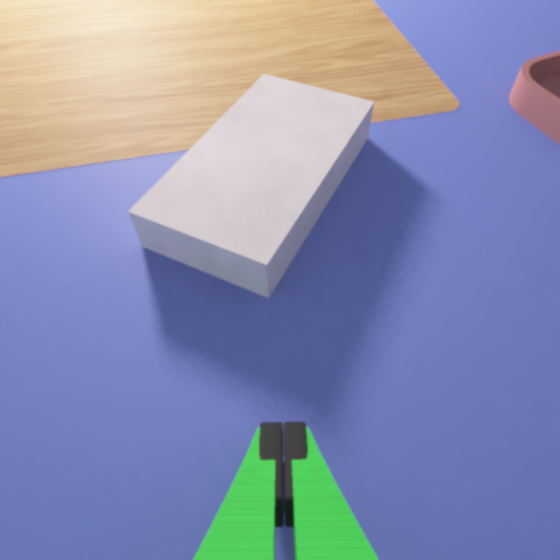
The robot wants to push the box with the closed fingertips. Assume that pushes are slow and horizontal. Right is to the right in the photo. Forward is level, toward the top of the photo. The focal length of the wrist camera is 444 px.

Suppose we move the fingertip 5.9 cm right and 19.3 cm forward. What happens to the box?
It slides along with almost no turn.

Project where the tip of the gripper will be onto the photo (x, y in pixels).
(379, 110)
